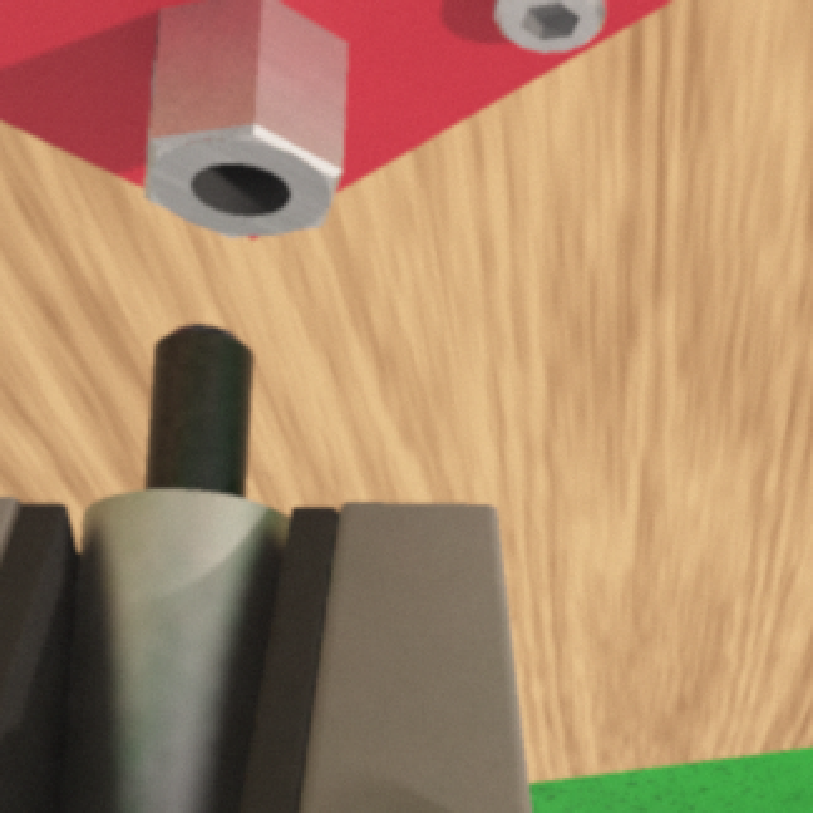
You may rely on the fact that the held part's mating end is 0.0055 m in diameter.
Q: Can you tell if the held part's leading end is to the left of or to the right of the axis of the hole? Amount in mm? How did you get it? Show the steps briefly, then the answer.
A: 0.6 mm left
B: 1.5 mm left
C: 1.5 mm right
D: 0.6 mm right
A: Tip at (205,340), hole at (241,189)
Gap along the axis ≈ 13.2 mm
Pushed straight in, it lands at (218,126)
Its miss has a component of 26.0 px to the left
Scale that way ≈ 17.22 px/mm
Offset = 26.0 / 17.22 = 1.5 mm
So: B
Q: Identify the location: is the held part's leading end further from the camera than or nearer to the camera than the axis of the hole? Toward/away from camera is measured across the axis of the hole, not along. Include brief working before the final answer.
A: Tip at (205,340), hole at (241,189)
Gap along the axis ≈ 13.2 mm
Pushed straight in, it lands at (218,126)
Its miss has a component of 59.9 px nearer to the camera
Scale that way ≈ 9.28 px/mm
Offset = 59.9 / 9.28 = 6.5 mm
So: nearer
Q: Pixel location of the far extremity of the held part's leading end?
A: (204,355)
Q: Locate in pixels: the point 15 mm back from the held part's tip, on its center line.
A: (188,599)
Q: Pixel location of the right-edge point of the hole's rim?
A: (290,195)
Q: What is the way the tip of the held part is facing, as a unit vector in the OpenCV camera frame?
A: [0.02, -0.97, 0.22]
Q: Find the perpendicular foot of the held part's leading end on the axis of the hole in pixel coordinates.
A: (229,390)
